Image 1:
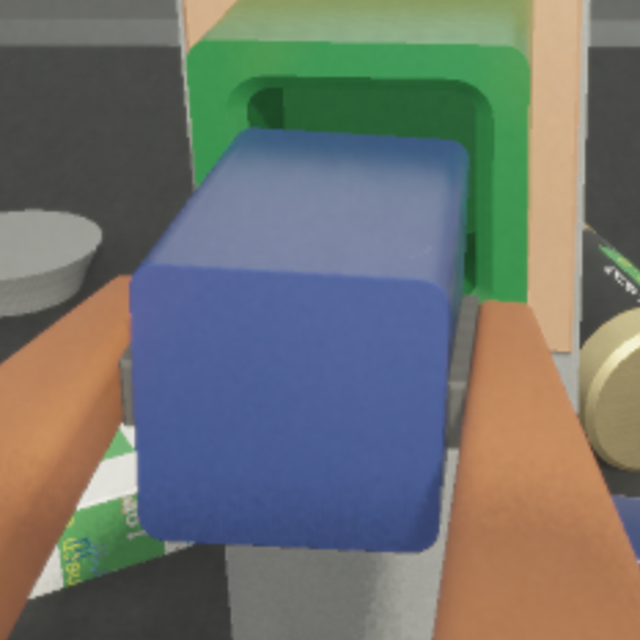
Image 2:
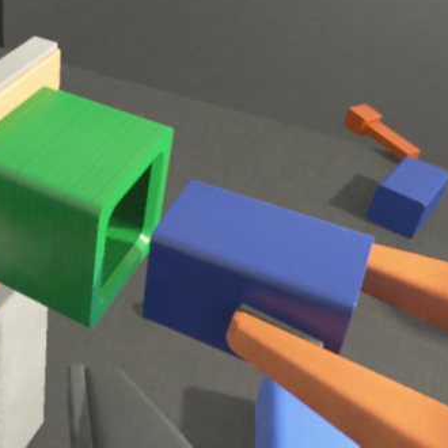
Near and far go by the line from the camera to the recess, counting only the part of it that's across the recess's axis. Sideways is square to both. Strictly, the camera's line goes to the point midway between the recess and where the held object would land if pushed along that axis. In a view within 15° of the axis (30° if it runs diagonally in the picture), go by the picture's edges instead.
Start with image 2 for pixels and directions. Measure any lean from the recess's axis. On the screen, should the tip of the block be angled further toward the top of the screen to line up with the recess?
Yes
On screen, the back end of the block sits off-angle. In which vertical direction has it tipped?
Up
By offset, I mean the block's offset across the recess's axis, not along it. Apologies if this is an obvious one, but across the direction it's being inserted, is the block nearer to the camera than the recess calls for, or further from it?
further
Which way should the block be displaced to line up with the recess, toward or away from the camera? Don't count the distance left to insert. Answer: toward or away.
toward
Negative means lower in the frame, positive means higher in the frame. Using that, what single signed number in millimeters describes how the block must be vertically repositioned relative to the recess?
+1 mm
